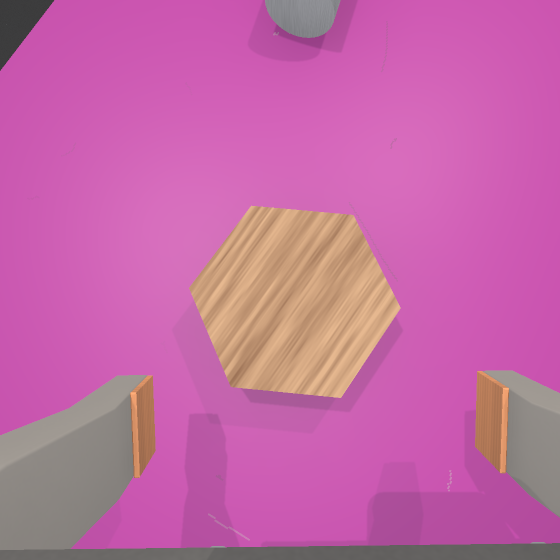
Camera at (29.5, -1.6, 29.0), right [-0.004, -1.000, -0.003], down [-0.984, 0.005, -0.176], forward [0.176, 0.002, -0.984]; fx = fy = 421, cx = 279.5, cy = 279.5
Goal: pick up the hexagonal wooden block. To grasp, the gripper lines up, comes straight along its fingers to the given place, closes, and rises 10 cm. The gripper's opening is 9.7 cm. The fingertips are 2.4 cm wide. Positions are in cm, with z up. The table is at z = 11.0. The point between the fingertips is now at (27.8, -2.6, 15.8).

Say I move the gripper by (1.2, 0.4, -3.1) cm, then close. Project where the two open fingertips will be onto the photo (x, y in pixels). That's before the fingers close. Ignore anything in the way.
(168, 369) and (424, 365)

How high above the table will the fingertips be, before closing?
1.7 cm

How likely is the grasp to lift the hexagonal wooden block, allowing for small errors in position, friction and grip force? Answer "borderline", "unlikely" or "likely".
borderline

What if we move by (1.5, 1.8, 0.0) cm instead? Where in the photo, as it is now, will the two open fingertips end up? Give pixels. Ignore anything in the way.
(97, 363) and (411, 359)

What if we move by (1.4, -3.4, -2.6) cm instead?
(270, 362) and (533, 359)

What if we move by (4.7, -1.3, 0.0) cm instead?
(202, 259) and (503, 255)

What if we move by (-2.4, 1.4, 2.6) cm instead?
(54, 536) and (474, 531)

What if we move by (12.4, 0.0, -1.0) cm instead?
(178, 68) and (435, 65)

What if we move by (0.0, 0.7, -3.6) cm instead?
(163, 400) and (414, 397)
